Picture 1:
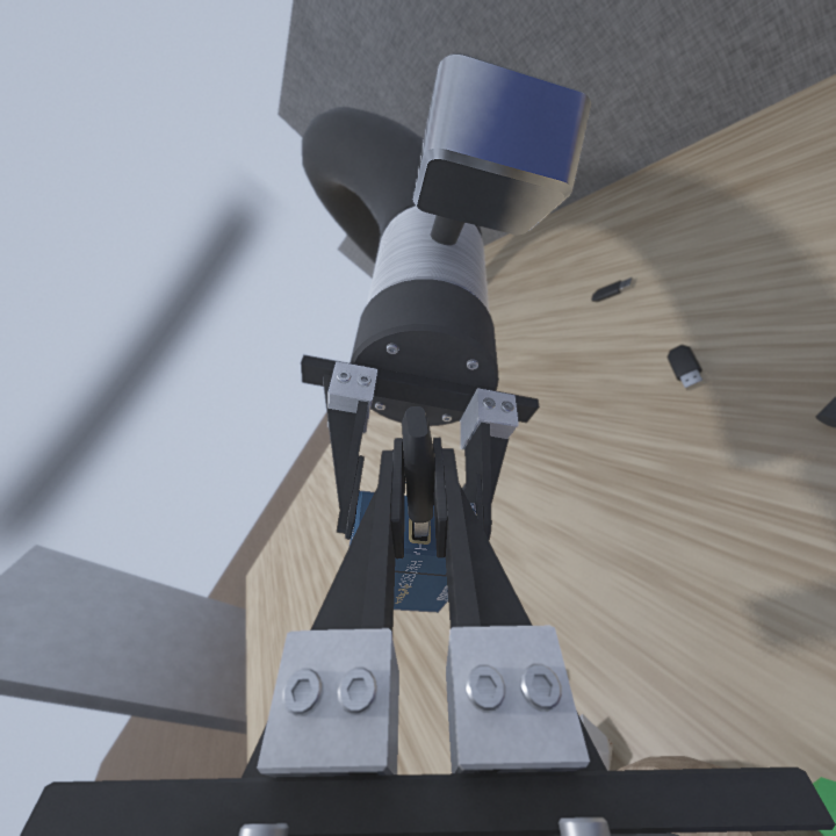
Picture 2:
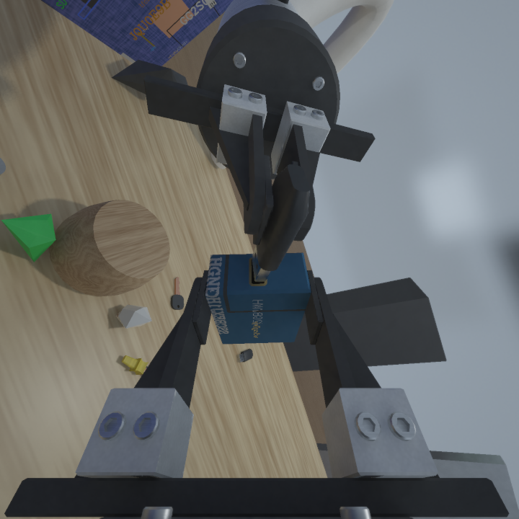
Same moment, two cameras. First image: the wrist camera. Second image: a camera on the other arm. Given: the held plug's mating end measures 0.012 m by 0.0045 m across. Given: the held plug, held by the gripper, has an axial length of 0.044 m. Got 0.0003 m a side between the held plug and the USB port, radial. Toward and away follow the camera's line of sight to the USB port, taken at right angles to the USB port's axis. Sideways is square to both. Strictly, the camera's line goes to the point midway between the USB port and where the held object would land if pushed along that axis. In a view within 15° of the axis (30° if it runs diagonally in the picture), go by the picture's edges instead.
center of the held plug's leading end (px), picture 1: [419, 520]
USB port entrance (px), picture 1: [419, 522]
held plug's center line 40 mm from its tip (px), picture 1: [417, 432]
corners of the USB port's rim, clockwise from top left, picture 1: [412, 504], [427, 506], [427, 541], [411, 540]
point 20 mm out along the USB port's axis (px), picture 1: [434, 489]
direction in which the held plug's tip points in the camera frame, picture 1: [0.02, 0.73, 0.68]
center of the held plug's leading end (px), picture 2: [258, 268]
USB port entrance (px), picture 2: [257, 270]
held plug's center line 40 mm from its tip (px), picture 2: [292, 190]
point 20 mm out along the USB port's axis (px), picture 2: [257, 236]
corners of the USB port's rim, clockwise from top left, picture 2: [251, 259], [263, 258], [264, 283], [251, 284]
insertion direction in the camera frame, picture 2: [0.00, 0.63, 0.78]
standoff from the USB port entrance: 1.4 mm
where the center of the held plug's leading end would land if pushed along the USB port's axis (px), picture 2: [258, 270]
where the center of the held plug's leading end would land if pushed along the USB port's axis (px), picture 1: [418, 522]

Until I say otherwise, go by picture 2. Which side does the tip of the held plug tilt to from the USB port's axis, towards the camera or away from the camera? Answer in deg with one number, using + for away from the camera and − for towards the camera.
3

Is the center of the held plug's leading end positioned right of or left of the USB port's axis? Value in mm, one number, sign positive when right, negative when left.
0.3

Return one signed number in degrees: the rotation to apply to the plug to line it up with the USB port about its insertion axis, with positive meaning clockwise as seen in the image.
5

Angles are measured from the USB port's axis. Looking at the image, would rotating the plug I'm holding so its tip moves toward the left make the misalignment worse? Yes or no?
Yes

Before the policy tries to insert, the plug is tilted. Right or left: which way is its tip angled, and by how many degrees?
Left, 13 degrees

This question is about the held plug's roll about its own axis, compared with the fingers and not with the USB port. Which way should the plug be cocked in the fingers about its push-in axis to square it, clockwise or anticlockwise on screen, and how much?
clockwise, 5°

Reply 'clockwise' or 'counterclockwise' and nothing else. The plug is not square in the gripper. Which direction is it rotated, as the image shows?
counterclockwise
